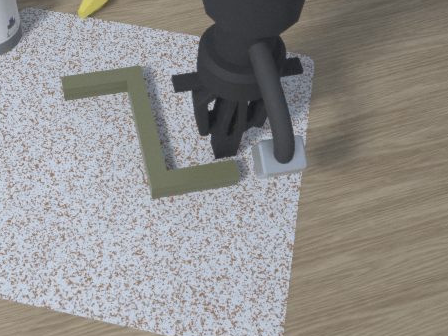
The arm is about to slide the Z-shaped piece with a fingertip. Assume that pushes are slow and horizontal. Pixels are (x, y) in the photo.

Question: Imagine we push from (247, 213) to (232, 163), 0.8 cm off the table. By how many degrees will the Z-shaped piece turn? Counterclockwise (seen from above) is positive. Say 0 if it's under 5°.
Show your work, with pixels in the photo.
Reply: In the photo, it goes mostly up.
The center of mass is at (145, 128).
The push's line passes right of the center of mass.
Pushing up, right of the center of mass, turns it counterclockwise.
Answer: 9
